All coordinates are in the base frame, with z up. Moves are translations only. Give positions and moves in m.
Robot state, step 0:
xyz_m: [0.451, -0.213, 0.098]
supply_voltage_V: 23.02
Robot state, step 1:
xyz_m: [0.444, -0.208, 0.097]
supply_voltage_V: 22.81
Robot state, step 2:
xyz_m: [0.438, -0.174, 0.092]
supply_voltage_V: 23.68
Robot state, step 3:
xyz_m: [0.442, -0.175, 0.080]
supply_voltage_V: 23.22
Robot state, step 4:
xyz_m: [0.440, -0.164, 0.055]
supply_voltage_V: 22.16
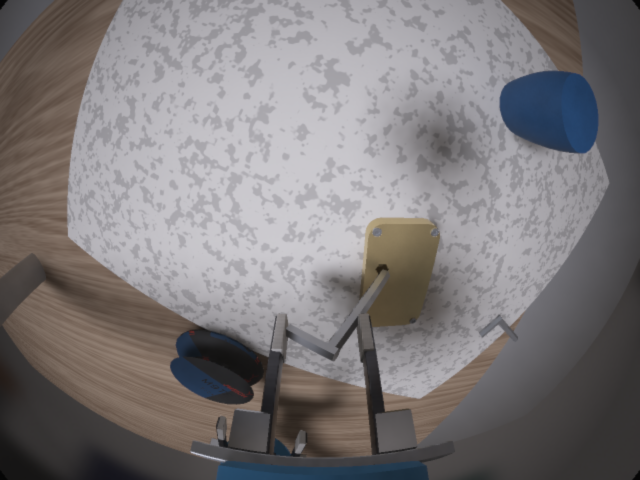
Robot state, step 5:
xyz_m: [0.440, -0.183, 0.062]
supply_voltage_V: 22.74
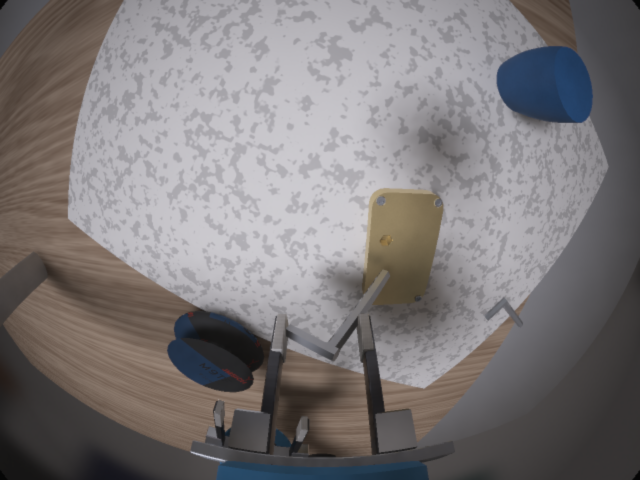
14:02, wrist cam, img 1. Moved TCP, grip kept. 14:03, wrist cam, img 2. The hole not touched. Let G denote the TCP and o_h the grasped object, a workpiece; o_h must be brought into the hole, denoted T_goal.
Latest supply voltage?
22.74 V
